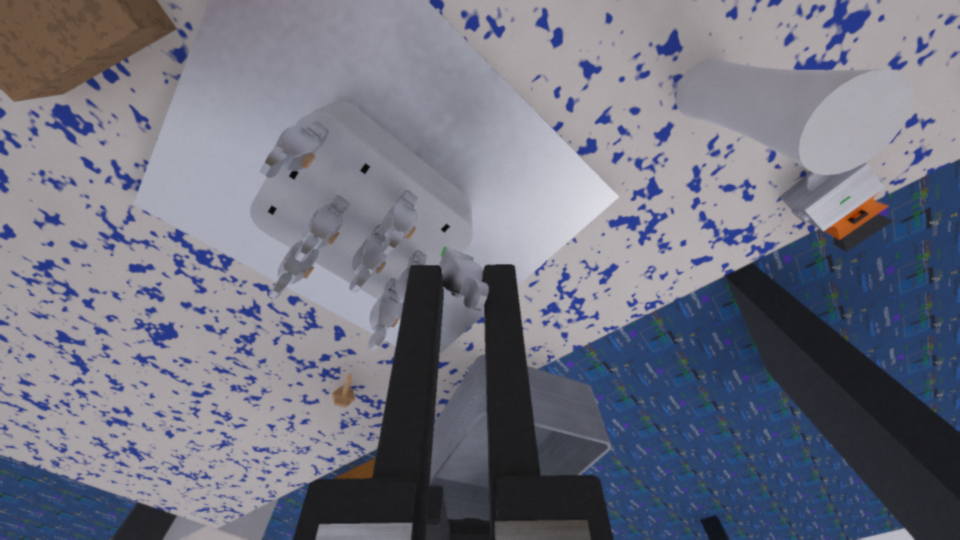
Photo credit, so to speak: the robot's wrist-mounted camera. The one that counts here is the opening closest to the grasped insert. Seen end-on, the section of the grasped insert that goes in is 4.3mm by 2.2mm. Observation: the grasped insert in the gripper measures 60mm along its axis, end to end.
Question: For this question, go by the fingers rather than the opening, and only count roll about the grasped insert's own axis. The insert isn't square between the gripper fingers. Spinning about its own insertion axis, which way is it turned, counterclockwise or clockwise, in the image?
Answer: clockwise
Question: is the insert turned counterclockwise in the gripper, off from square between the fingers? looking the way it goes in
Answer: no
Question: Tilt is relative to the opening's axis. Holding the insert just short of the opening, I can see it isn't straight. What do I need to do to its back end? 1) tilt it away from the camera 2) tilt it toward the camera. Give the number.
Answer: 1
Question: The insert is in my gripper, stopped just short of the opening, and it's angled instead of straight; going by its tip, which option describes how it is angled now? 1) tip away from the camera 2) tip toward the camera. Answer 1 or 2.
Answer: 1
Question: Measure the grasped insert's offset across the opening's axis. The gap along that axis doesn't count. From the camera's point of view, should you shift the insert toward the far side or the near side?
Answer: The far side
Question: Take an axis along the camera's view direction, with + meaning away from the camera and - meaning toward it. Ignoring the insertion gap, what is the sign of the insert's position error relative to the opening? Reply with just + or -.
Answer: -
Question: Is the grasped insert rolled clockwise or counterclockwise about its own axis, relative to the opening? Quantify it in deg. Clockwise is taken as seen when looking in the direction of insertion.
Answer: Hard to tell from this view: somewhere between 2 degrees clockwise and 29 degrees counterclockwise. A closer look or another angle would help.
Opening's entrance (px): (445,228)
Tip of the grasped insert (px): (444,251)
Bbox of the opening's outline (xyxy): [440, 223, 450, 232]
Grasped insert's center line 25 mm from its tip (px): (456,267)
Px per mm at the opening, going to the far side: 1.8
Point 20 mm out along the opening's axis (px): (442,248)
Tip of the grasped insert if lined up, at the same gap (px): (442,254)
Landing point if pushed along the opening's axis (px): (447,225)
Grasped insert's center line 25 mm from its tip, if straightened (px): (440,285)
